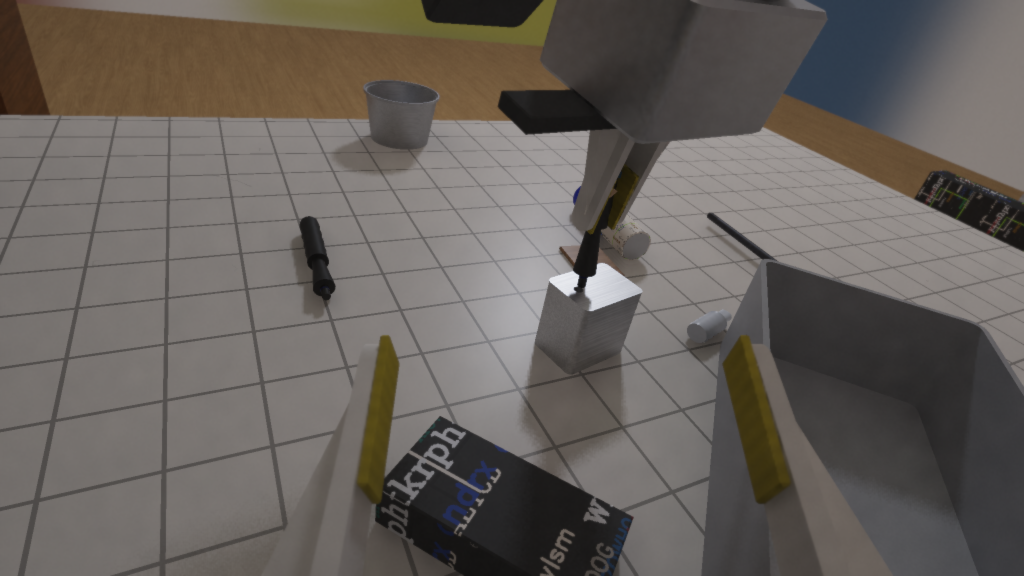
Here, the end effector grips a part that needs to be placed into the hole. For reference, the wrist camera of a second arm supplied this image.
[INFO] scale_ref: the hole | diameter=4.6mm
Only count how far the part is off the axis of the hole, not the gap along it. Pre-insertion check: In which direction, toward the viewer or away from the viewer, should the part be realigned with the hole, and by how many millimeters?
Toward the viewer, 3.5 mm
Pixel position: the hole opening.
(578, 289)
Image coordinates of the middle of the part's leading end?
(581, 285)
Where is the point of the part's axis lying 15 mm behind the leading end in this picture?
(587, 256)
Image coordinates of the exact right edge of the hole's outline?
(583, 290)
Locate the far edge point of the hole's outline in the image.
(579, 286)
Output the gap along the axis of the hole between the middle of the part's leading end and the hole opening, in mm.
0.2
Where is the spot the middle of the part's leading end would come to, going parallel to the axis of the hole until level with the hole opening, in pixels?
(581, 286)
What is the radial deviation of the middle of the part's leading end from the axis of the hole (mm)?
3.6
